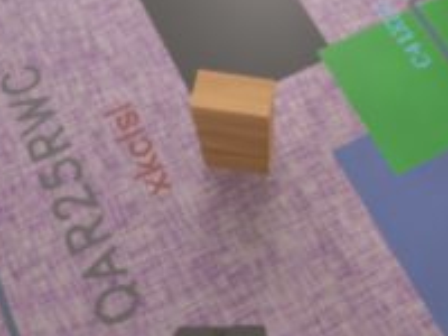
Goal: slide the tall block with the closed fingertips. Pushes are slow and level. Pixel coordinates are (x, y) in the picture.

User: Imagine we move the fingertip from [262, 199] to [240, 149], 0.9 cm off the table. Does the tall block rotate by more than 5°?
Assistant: Yes
